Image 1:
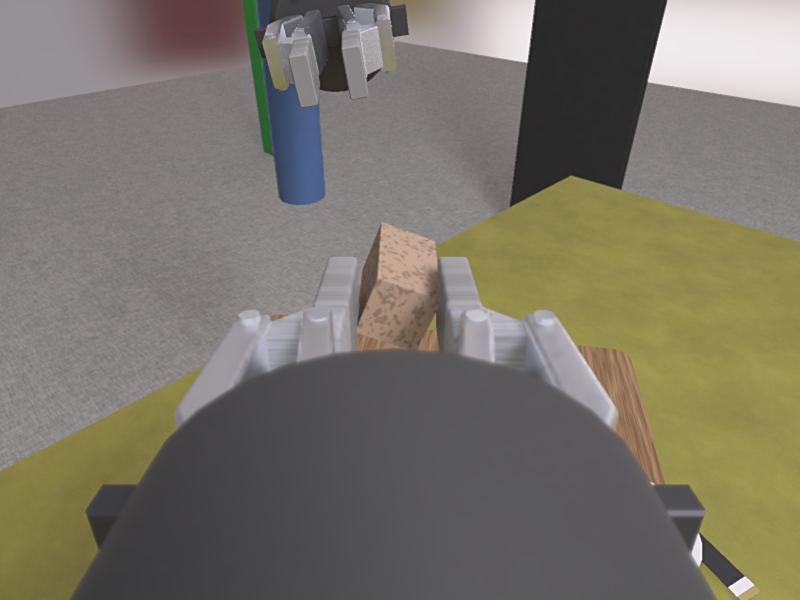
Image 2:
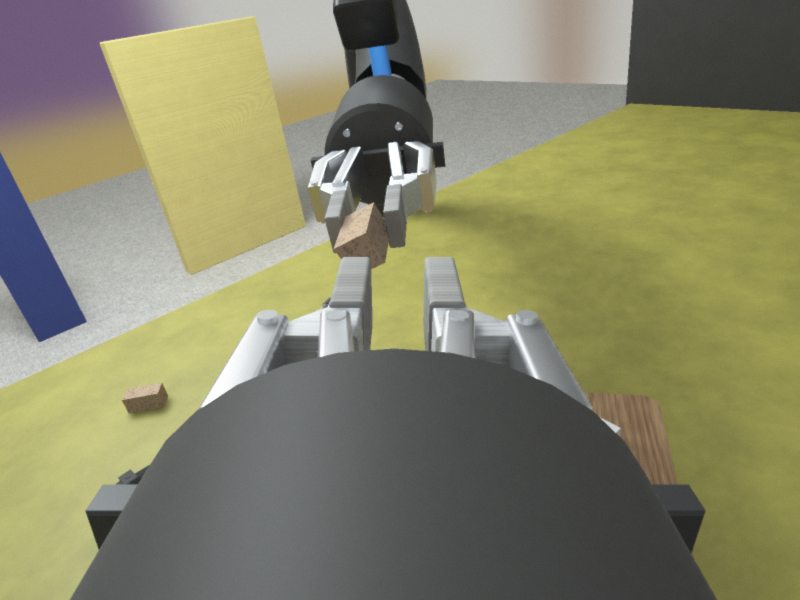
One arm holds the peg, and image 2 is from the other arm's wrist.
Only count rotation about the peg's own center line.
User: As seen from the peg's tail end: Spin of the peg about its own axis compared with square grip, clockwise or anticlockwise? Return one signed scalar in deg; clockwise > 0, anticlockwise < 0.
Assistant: 21
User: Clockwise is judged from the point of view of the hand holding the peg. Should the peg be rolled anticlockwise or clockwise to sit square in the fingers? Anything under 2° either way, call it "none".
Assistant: Anticlockwise
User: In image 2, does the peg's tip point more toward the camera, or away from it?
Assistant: Toward
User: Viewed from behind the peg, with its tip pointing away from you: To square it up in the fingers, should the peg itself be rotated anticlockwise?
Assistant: Yes
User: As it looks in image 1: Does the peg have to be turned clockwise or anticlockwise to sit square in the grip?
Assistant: Anticlockwise
